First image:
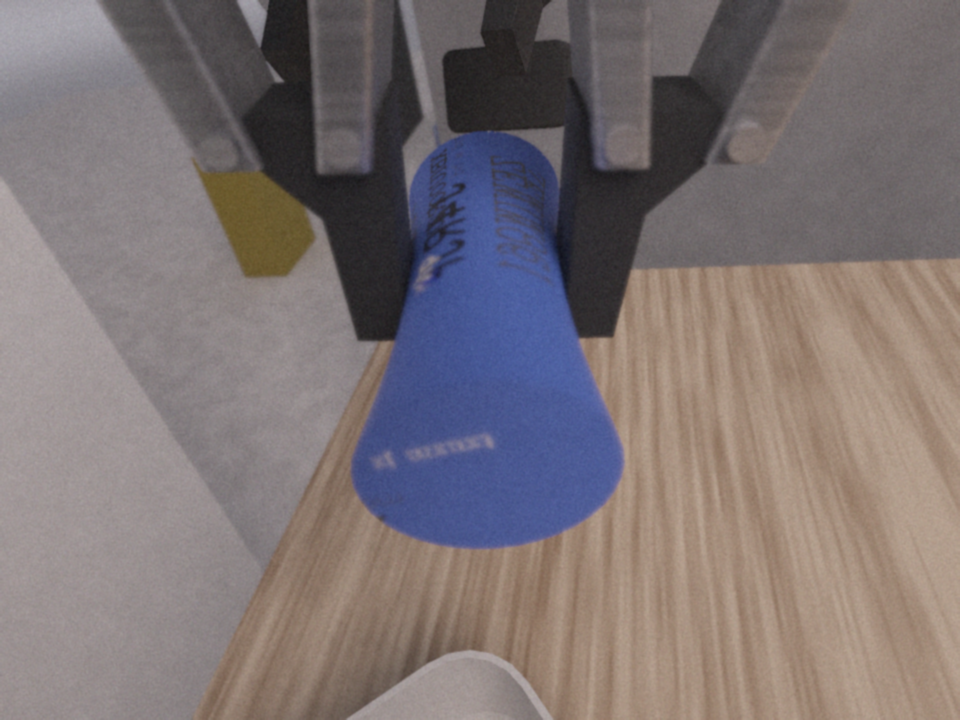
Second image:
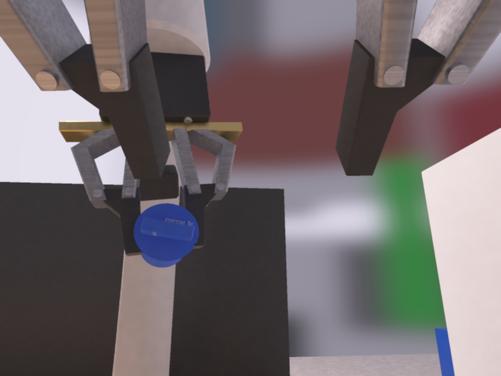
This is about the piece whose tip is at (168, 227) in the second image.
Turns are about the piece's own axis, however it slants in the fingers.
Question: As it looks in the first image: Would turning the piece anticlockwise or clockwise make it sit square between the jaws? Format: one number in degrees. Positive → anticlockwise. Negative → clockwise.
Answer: -16

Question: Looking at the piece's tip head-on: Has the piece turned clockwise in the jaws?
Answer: yes

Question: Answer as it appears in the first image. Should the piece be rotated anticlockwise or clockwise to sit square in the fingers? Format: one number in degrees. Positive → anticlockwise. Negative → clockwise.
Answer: -16
